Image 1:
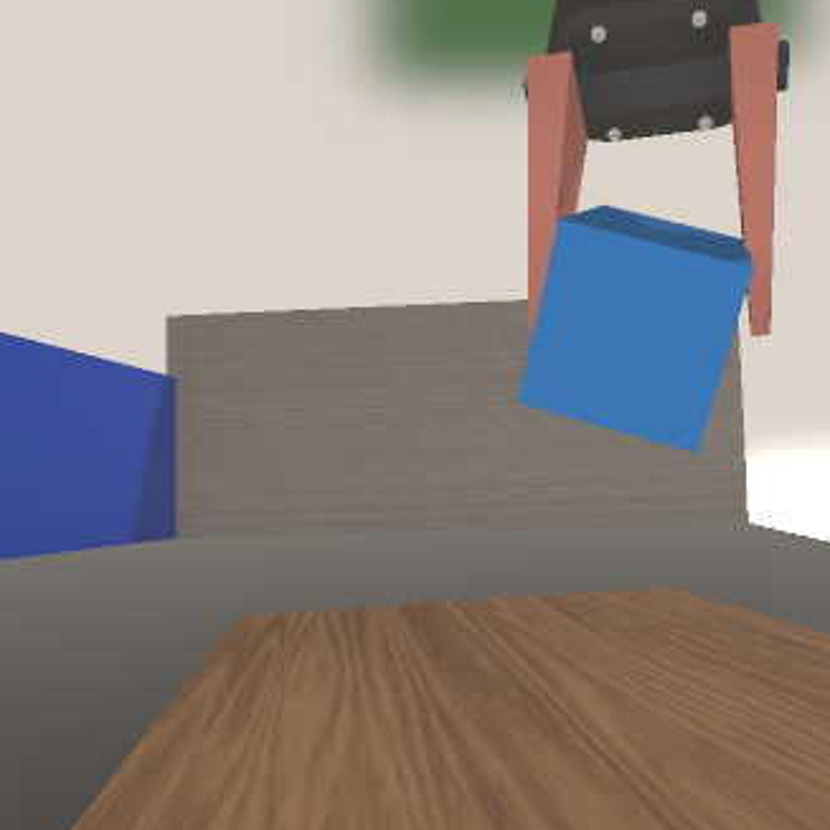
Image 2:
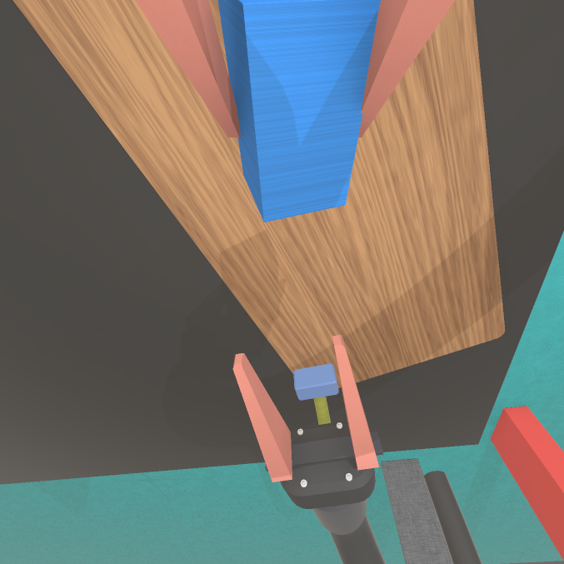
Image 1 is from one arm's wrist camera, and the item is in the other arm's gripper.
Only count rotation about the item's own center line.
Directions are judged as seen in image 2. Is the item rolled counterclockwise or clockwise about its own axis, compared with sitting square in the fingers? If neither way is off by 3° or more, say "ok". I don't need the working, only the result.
Counterclockwise
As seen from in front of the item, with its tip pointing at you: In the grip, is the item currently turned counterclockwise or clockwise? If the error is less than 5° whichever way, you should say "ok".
Clockwise
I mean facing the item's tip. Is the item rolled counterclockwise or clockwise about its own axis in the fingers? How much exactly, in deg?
Clockwise, 19°
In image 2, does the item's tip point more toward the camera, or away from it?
Away
